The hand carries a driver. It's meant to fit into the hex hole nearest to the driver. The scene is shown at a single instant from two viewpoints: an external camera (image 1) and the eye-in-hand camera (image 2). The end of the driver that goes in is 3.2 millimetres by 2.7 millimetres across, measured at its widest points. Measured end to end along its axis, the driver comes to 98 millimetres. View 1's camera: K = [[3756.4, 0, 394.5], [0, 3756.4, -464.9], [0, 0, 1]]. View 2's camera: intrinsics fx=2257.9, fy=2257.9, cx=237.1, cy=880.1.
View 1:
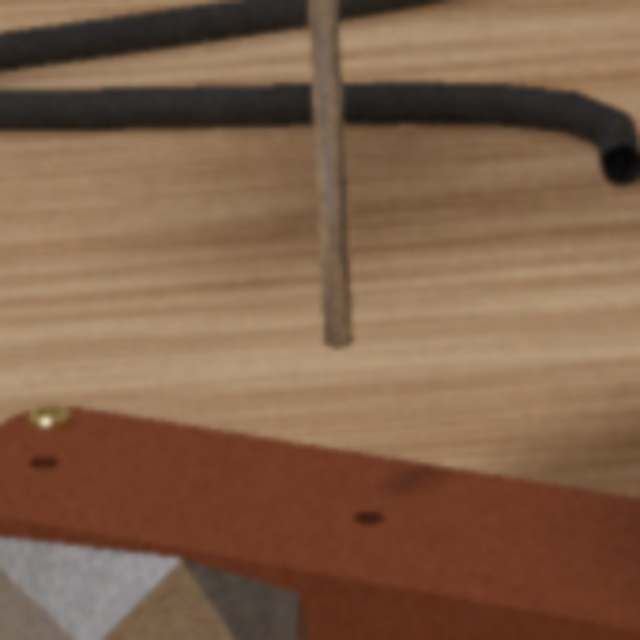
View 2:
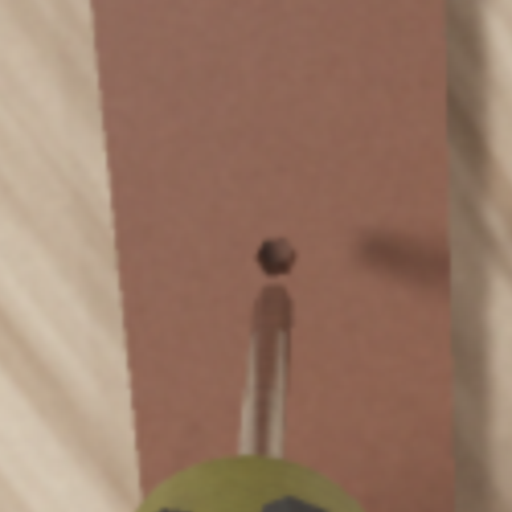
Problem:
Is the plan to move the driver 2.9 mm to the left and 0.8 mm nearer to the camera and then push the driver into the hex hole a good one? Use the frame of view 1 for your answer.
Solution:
Not yet. That move goes the wrong way. Swing the driver's back end 2° further from the camera, pivoting on its leading end. Roll it 4° anticlockwise, as seen from its back end. Shift the driver 2.9 mm to the right and 0.8 mm nearer to the camera. Then push it straight in.
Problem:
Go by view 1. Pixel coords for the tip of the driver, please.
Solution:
(338, 344)
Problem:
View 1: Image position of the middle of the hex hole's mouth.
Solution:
(369, 518)
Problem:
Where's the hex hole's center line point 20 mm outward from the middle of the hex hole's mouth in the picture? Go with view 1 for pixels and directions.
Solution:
(365, 345)
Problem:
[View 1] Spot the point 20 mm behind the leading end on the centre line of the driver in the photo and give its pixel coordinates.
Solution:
(331, 172)
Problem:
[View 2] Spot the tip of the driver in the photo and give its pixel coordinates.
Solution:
(273, 301)
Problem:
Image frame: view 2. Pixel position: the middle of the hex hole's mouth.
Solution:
(276, 257)
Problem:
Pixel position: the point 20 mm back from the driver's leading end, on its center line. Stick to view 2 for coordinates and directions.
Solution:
(265, 396)
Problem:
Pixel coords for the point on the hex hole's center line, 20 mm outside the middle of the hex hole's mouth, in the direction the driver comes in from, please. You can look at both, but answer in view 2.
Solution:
(281, 338)
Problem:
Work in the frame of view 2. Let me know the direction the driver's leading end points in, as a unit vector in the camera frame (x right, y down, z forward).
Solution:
[0.04, -0.56, 0.83]
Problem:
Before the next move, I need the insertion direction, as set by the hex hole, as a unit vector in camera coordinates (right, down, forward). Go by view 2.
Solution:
[-0.01, -0.55, 0.83]
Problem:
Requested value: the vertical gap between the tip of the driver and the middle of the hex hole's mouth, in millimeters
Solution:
19.8 mm
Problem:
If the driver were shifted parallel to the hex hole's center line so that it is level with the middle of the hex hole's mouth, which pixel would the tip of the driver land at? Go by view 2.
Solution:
(269, 223)
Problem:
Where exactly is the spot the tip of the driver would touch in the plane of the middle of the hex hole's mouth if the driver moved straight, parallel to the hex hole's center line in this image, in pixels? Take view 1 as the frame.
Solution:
(342, 515)
